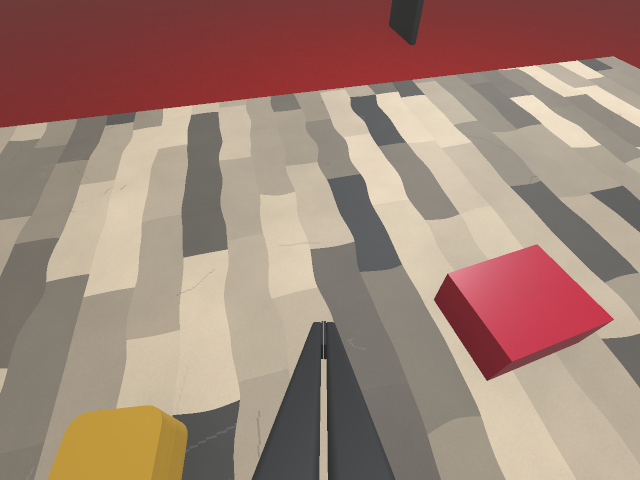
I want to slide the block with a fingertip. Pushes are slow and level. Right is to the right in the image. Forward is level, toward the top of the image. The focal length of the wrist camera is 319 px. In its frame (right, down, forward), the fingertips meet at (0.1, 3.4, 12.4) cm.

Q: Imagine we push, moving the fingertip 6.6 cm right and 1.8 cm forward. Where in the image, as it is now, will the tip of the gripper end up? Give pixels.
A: (479, 287)

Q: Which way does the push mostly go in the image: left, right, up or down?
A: right

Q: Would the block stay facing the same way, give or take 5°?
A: No.

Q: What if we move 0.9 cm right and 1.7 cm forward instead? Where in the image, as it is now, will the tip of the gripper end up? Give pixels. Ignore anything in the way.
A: (343, 290)

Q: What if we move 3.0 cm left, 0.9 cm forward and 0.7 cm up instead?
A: (246, 297)
